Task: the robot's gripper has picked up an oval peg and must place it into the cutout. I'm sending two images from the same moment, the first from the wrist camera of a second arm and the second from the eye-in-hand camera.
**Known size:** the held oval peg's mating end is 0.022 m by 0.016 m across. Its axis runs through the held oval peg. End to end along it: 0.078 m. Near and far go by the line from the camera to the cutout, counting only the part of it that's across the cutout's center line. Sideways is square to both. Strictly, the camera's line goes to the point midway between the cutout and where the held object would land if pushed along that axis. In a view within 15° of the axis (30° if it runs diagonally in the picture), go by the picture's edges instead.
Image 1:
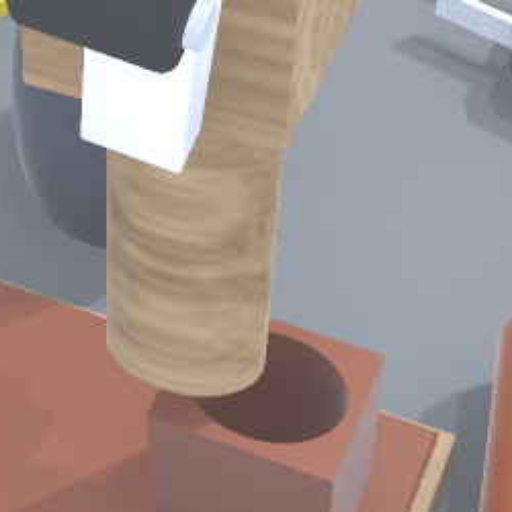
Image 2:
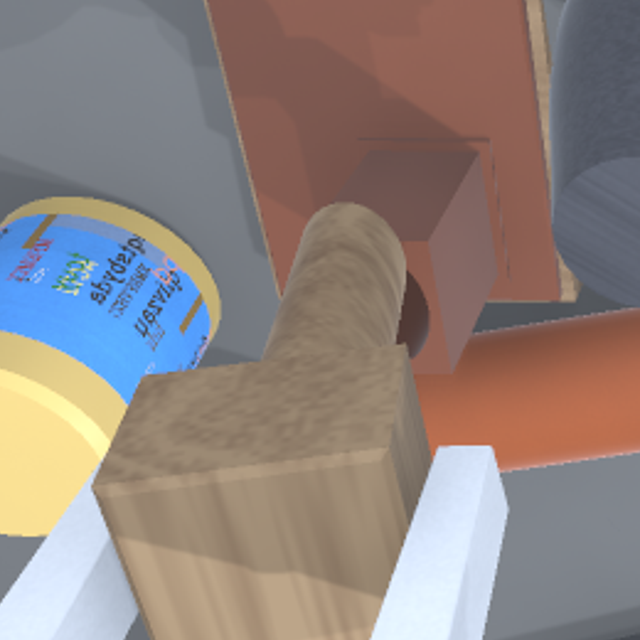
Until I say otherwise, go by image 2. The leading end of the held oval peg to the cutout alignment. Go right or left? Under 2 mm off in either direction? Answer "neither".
right
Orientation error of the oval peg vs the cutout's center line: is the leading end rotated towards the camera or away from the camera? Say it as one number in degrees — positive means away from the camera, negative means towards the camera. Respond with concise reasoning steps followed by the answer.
Leading end at (354, 260)
50 mm back along its center line: (310, 437)
If it were straight, that would be at (232, 448)
The difference has a component of 39.8 px towards the camera
At about 5.8 px/mm, that's 39.8 / 5.8 = 6.9 mm
Its tail end leans asin(6.9 / 50) = 8° that way, so its leading end points away from the camera
Answer: 8
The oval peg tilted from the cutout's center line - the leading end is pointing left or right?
left
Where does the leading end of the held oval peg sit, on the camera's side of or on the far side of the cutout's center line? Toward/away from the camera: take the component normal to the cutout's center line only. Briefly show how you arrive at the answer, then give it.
Image 2: leading end at (354, 260), cutout at (379, 309)
Image 1: leading end at (184, 353), cutout at (266, 385)
Let g be the gap along the axis, d the offset away from image 2's camera, and s the offset to the right in image 2
s ≈ -7.4 mm
In image 2 it looks -5.1 mm out along the axis: 0.6 g + 0.8 d + 0.02 s = -5.1
In image 1 it looks 4.1 mm out along the axis: 0.49 g - 0.72 d + 0.5 s = 4.1
Solving: g = 3.2 mm, d = -8.6 mm
Answer: camera's side
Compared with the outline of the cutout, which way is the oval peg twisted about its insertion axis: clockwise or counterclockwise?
It's twisted counterclockwise.
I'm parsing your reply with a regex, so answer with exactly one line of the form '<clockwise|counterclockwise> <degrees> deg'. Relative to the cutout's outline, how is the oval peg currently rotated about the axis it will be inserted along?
counterclockwise 2 deg
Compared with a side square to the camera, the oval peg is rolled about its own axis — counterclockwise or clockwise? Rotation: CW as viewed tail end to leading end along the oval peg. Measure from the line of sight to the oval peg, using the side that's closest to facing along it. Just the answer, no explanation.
counterclockwise
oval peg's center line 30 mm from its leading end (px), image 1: (192, 192)
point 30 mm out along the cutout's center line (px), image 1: (268, 265)
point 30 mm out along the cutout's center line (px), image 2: (318, 414)
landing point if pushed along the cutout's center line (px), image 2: (361, 251)
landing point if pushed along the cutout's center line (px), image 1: (185, 365)
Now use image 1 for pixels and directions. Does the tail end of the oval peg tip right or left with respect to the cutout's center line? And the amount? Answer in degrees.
right, 3°
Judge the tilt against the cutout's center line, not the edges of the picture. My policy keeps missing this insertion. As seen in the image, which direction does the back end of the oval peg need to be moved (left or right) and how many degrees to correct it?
Left, 3 degrees
